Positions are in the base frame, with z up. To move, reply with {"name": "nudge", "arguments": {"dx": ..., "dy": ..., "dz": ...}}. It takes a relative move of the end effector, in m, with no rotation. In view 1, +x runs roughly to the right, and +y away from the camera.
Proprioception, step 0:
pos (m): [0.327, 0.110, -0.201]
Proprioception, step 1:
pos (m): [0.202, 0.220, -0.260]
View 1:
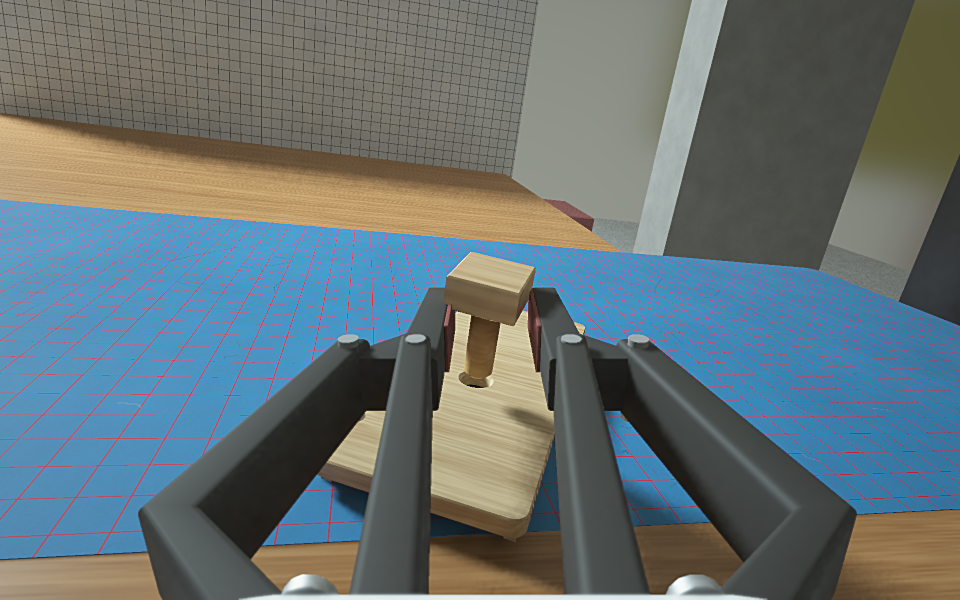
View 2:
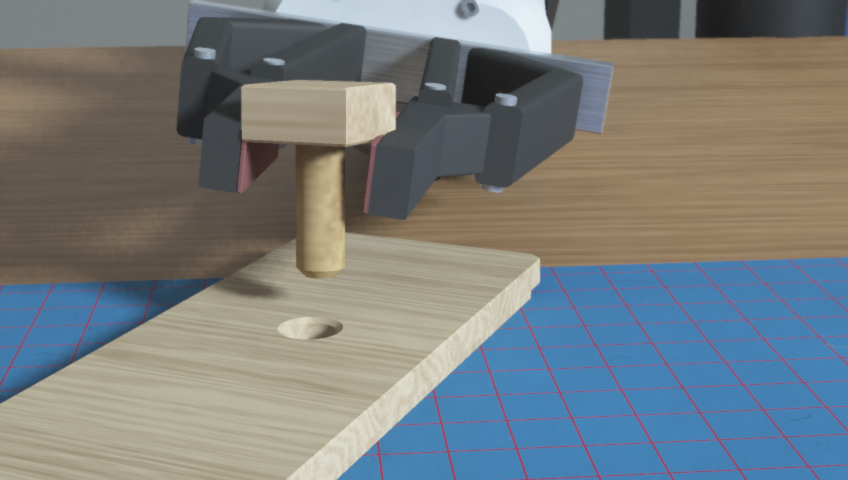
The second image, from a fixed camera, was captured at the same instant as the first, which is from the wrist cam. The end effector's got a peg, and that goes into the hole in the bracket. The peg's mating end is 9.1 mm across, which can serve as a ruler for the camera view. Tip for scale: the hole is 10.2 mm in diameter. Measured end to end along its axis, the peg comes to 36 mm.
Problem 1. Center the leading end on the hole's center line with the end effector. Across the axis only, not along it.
{"name": "nudge", "arguments": {"dx": 0.000, "dy": 0.009, "dz": 0.000}}

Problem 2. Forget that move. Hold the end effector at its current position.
{"name": "nudge", "arguments": {"dx": 0.000, "dy": 0.000, "dz": 0.000}}

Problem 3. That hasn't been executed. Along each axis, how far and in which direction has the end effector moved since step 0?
[-0.125, 0.110, -0.059]
